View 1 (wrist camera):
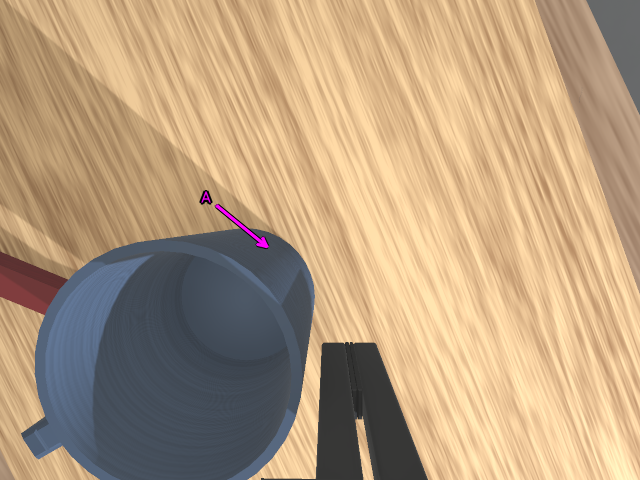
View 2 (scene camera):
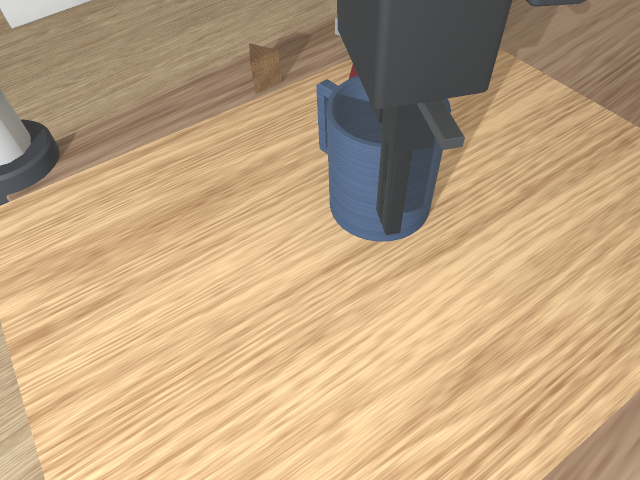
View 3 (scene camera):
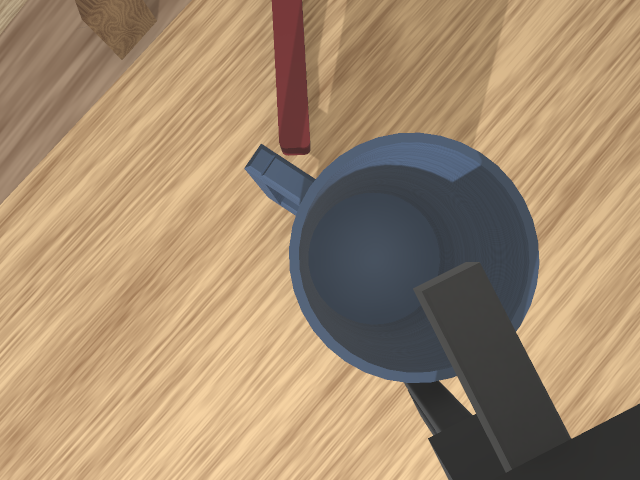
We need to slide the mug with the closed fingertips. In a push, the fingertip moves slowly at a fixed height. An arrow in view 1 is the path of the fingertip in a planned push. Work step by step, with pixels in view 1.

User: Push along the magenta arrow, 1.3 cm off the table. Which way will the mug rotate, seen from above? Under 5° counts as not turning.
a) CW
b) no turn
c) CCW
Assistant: Center of mass: [215, 323]
Path: [217, 206] to [266, 246]
Looking along the push, its line passes 4.1 cm left of the center of mass.
Pushing on the left turns it clockwise.
Answer: a
